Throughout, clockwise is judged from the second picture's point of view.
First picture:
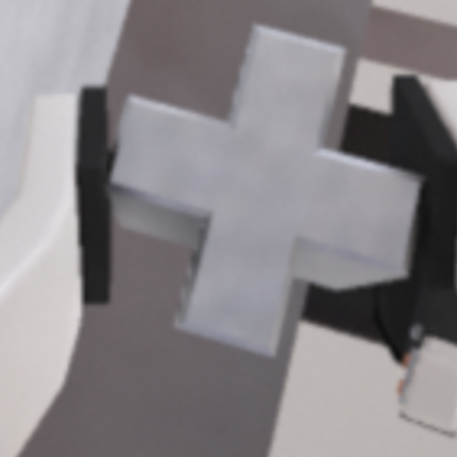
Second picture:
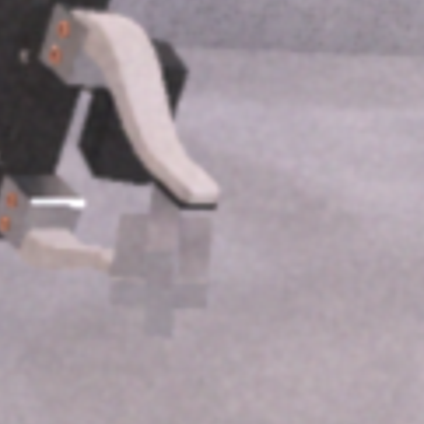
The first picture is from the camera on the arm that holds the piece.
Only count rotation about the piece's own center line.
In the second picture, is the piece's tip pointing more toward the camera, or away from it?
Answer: toward
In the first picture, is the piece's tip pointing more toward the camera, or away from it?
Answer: away
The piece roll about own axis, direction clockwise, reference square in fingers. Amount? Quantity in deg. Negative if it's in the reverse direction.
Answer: -18
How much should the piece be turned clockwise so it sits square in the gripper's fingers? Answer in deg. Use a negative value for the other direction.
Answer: 18
